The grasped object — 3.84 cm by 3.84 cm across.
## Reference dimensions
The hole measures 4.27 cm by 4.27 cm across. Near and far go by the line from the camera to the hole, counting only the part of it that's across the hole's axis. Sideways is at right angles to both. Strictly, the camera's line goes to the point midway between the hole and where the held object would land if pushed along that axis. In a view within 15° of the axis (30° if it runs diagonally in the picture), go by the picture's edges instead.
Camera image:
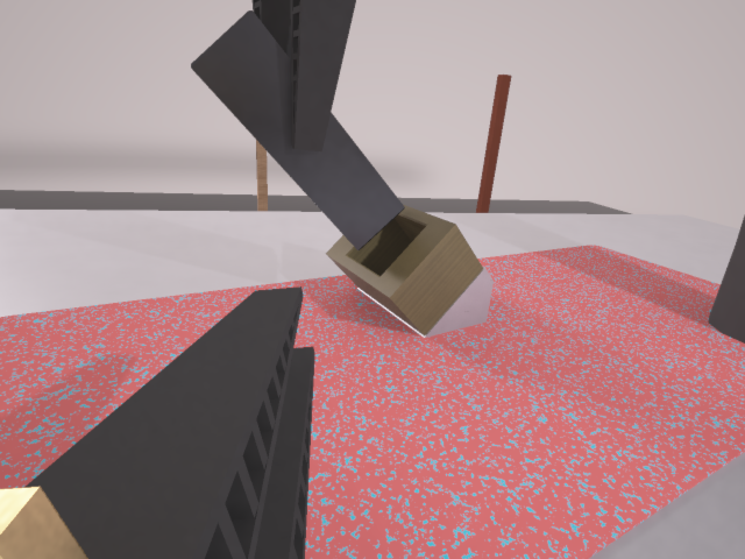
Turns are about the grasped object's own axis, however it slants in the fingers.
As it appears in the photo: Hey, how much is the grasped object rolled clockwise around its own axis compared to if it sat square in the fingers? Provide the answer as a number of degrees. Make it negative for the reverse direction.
9
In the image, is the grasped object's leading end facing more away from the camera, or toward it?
away
